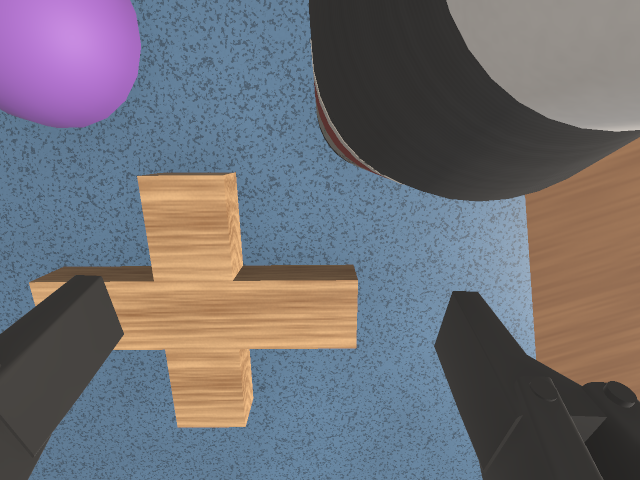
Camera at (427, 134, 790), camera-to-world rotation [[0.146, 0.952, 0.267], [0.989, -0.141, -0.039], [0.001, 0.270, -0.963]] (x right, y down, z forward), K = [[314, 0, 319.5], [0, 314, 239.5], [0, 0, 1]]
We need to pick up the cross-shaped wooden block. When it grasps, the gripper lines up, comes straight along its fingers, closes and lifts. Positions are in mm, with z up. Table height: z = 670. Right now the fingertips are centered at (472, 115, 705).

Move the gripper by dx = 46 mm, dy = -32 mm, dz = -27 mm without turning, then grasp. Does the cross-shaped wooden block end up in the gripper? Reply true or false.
true
